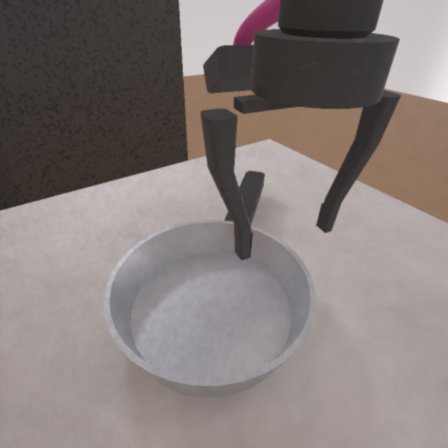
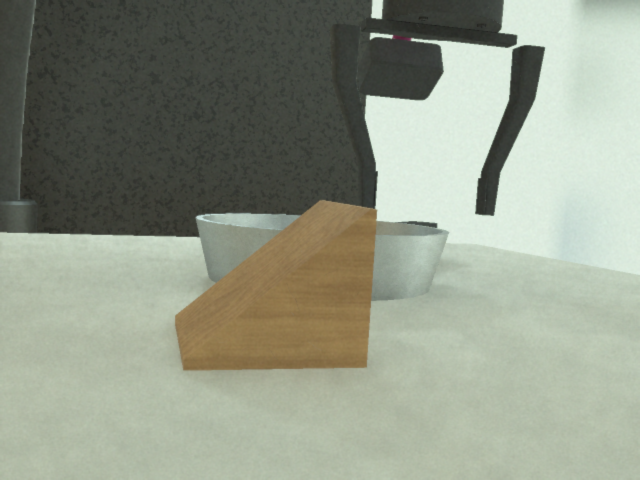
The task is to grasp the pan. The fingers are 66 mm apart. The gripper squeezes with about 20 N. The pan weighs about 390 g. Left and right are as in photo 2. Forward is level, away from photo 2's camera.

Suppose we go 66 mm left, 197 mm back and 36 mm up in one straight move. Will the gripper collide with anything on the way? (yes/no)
no
